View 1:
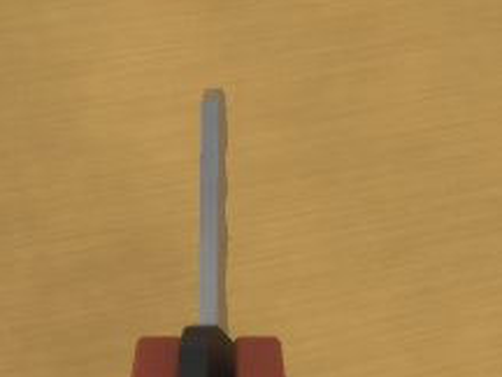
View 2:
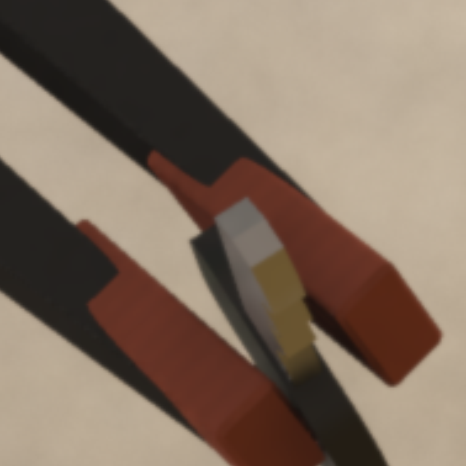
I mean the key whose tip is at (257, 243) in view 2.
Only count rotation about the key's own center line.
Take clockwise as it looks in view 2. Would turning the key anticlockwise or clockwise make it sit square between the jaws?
Anticlockwise
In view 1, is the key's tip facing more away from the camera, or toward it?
Away
